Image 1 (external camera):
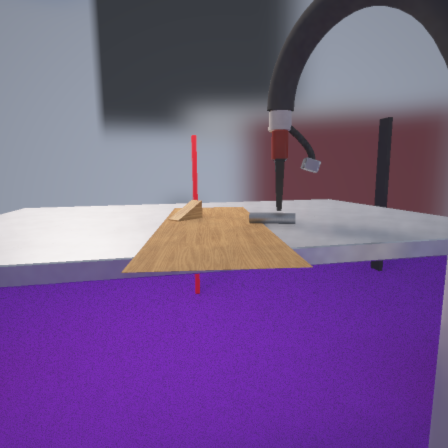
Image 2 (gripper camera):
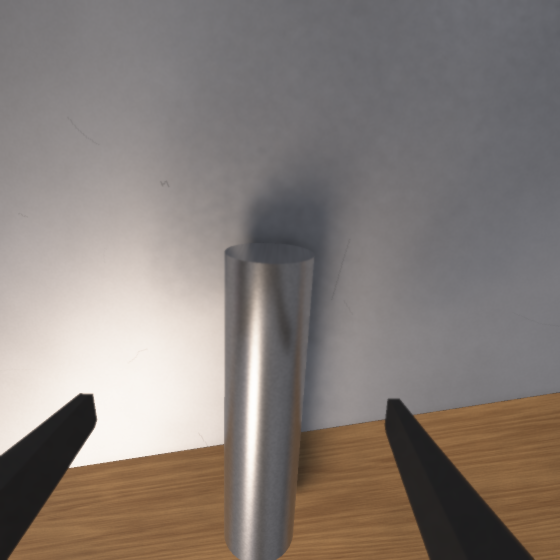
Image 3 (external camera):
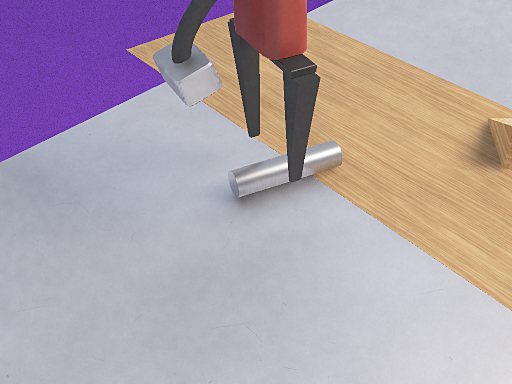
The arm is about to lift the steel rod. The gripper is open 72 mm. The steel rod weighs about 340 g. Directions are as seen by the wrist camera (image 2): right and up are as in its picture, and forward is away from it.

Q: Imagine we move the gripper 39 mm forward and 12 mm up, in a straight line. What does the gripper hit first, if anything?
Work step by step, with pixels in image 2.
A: Path of the gripper's tip: (240, 409) to (253, 336)
Height above the table: 31 mm to -9 mm
After 31 mm, a finger hits the table at (365, 361).
Answer: The table
